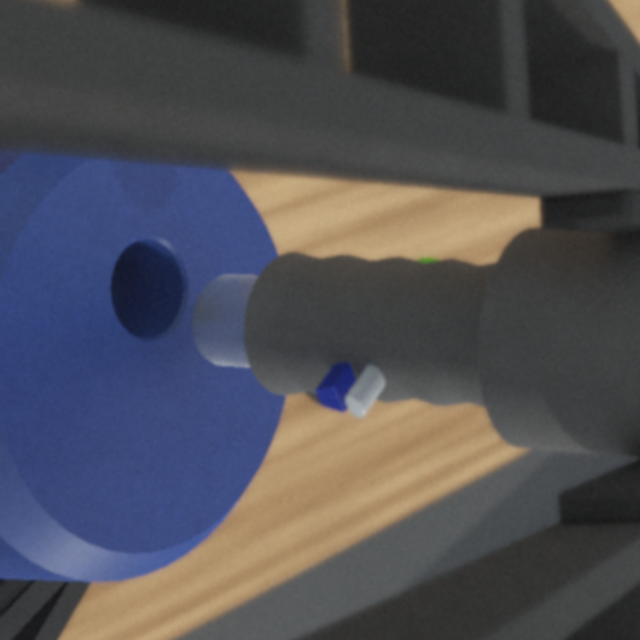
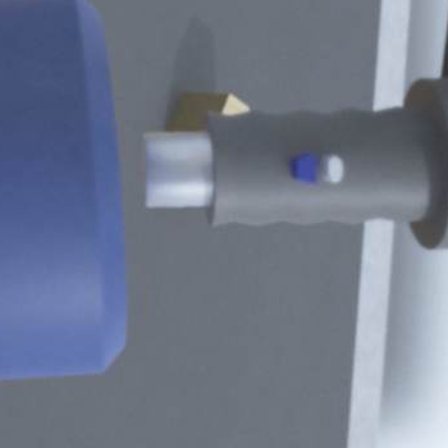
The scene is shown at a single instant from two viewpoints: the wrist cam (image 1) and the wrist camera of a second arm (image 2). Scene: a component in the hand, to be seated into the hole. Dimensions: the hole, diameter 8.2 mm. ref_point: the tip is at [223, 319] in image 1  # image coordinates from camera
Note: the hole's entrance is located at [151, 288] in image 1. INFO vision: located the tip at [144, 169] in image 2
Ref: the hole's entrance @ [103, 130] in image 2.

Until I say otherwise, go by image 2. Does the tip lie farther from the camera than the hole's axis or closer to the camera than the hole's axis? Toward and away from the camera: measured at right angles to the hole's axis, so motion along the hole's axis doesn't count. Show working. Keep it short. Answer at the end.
Image 2: tip at [144, 169], hole at [103, 130]
Image 1: tip at [223, 319], hole at [151, 288]
Let g be the gap along the axis, d the offset away from image 2's camera, and s the offset downward in image 2
s ≈ 4.4 mm
In image 2 it looks 3.9 mm out along the axis: 1.0 g - 0.06 d = 3.9
In image 1 it looks 2.8 mm across the axis (down is positive): -0.6 d + 0.8 s = 2.8
Solving: g = 4.0 mm, d = 1.2 mm
Answer: farther
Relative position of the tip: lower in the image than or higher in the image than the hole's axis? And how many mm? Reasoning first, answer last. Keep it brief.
Tip at [144, 169], hole at [103, 130]
Gap along the axis ≈ 4.0 mm
Pushed straight in, it lands at [106, 172]
Its miss has a component of 42.4 px down in the image
Scale that way ≈ 9.55 px/mm
Offset = 42.4 / 9.55 = 4.4 mm
Answer: 4.4 mm lower
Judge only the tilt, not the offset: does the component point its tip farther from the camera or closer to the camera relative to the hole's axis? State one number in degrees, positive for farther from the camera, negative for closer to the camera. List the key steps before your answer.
Tip at [144, 169]
30 mm back along its center line: [437, 163]
If it were straight, that would be at [432, 149]
The difference has a component of 4.5 px closer to the camera
At about 3.65 px/mm, that's 4.5 / 3.65 = 1.2 mm
Its rear end leans asin(1.2 / 30) = 2° that way, so its tip points farther from the camera
Answer: 2
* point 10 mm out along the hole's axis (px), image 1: [256, 286]
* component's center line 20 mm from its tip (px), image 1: [435, 331]
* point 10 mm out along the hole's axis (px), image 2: [199, 123]
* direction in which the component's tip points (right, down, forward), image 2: [-1.00, 0.03, 0.08]
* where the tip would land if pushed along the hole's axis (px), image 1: [182, 320]
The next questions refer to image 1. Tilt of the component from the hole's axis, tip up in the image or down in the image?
up
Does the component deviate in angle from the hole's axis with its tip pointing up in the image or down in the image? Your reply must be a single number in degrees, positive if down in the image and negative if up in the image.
-4
